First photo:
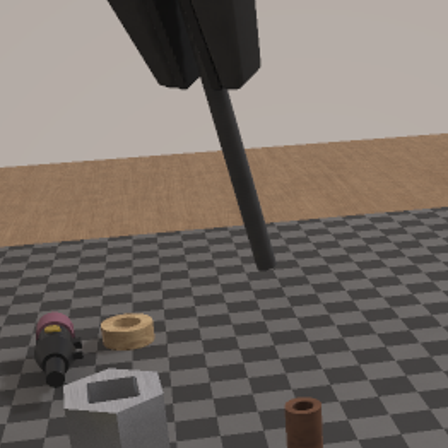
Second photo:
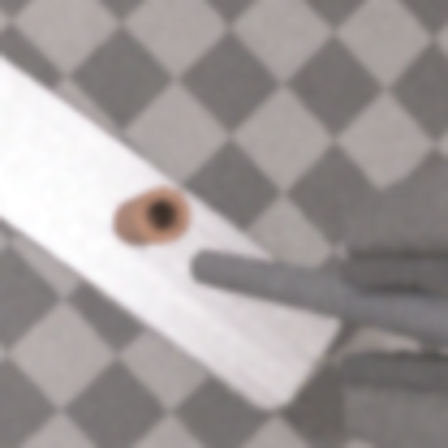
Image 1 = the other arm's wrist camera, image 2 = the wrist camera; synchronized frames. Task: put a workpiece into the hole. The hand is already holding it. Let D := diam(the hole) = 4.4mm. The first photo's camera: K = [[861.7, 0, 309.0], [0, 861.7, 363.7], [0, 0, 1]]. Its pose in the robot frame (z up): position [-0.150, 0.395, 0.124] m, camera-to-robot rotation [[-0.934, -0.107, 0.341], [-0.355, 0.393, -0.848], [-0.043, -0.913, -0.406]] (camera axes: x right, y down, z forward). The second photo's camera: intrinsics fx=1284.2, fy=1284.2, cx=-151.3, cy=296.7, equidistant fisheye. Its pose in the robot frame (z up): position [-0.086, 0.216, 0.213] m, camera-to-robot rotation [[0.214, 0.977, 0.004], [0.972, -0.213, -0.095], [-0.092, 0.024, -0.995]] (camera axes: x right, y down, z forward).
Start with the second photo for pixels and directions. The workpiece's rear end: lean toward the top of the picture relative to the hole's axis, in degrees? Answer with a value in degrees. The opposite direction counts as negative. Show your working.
Tip at (205, 267)
30 mm back along its center line: (335, 295)
If it were straight, that would be at (267, 267)
The difference has a component of 27.8 px toward the bottom of the picture
At about 11.3 px/mm, that's 27.8 / 11.3 = 2.5 mm
Its rear end leans asin(2.5 / 30) = 5° that way, so its tip points toward the top of the picture
Answer: -5
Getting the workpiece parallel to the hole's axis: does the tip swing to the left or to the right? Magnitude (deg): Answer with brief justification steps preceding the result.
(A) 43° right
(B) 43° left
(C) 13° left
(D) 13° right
Tip at (205, 267)
30 mm back along its center line: (335, 295)
If it were straight, that would be at (267, 267)
The difference has a component of 70.2 px to the right
At about 10.7 px/mm, that's 70.2 / 10.7 = 6.6 mm
Its rear end leans asin(6.6 / 30) = 13° that way, so its tip points to the left
Answer: D
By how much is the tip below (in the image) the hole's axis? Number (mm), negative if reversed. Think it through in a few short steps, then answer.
Tip at (205, 267), hole at (163, 215)
Gap along the axis ≈ 30.0 mm
Pushed straight in, it lands at (164, 267)
Its miss has a component of 51.8 px toward the bottom of the picture
Scale that way ≈ 7.47 px/mm
Offset = 51.8 / 7.47 = 6.9 mm
Answer: 6.9
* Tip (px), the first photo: (266, 266)
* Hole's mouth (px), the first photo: (302, 405)
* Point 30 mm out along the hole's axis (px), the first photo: (295, 270)
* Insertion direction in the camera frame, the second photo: [0.09, -0.02, 1.00]
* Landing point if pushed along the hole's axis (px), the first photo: (275, 398)
